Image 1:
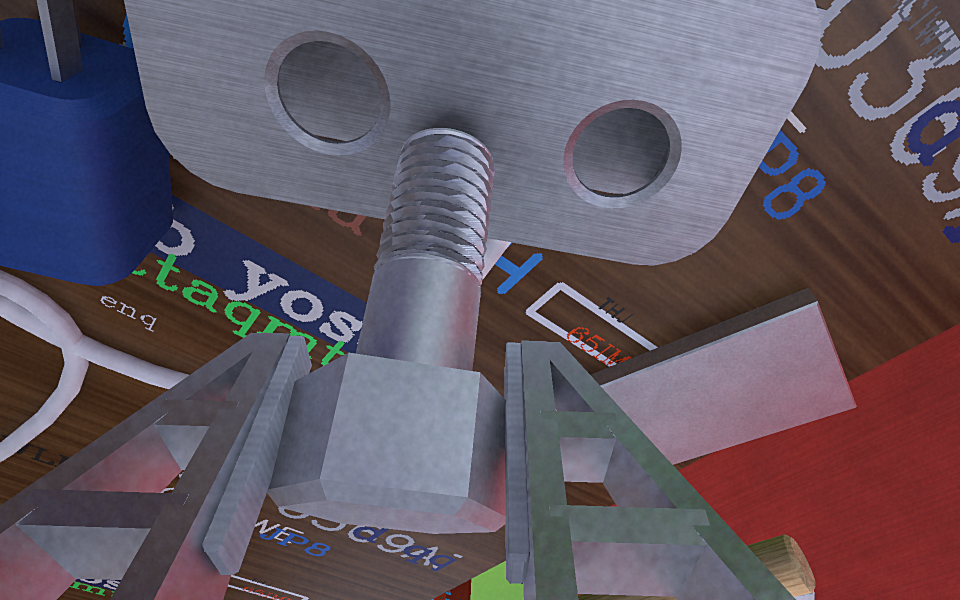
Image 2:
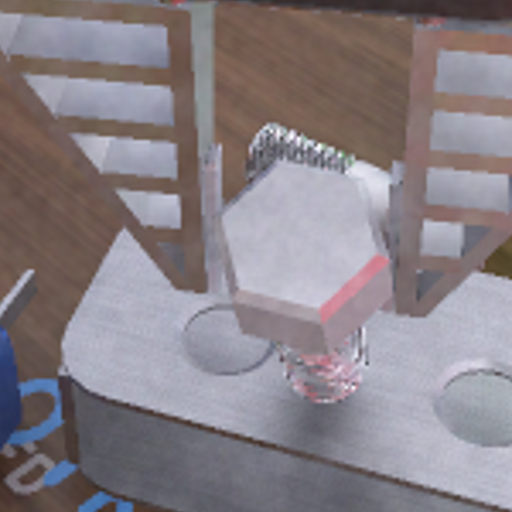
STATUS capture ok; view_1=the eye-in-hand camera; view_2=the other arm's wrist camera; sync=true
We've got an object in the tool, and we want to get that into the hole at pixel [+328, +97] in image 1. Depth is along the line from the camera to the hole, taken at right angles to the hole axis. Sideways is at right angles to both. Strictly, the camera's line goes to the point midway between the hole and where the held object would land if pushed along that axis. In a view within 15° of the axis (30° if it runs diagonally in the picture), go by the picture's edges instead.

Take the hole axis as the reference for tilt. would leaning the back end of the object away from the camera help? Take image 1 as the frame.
no
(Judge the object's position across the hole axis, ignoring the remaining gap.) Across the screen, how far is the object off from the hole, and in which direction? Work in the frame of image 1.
21.1 mm to the right
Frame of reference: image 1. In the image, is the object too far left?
No
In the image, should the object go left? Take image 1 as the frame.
Yes
